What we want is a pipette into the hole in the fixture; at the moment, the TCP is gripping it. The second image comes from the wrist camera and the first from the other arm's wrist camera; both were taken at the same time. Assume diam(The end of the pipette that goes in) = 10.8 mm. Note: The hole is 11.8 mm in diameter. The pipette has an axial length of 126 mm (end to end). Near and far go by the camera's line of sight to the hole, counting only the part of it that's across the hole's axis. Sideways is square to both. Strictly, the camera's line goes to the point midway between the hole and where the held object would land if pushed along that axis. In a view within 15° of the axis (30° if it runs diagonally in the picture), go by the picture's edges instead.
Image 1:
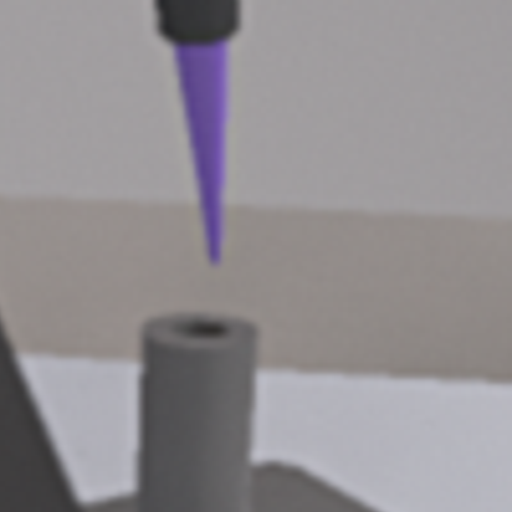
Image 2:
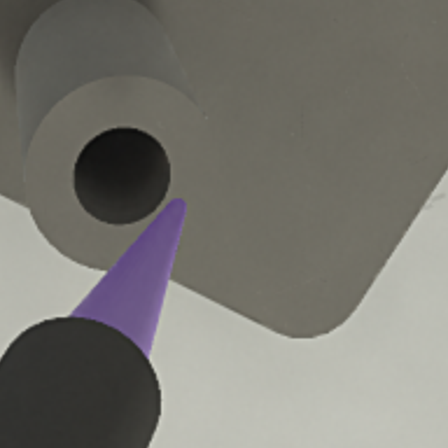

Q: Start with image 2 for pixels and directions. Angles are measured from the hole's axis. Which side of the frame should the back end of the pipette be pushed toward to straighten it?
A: Right
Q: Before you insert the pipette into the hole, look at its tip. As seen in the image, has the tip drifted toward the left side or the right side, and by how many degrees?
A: The right side, 17 degrees
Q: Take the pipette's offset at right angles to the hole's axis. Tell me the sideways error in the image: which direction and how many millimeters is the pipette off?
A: Right, 5.1 mm
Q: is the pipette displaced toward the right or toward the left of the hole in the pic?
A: toward the right
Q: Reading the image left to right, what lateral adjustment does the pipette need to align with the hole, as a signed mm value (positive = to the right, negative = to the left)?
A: -5.1 mm
